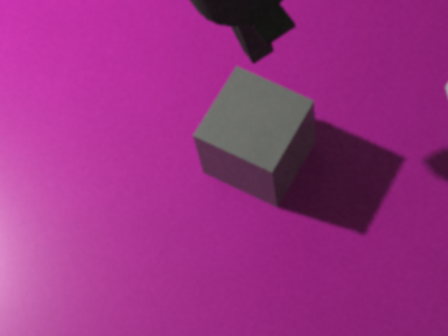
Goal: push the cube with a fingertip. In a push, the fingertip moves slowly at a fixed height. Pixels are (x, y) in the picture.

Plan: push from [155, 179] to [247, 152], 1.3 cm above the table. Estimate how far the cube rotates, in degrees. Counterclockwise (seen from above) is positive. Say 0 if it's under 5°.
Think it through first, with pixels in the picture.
In the picture, it goes mostly right.
The center of mass is at [257, 137]. Projected to the push's height, it's at [258, 148].
The push's line passes through the center of mass.
Pushing right, through the center of mass, slides it with almost no turn.
Answer: 0
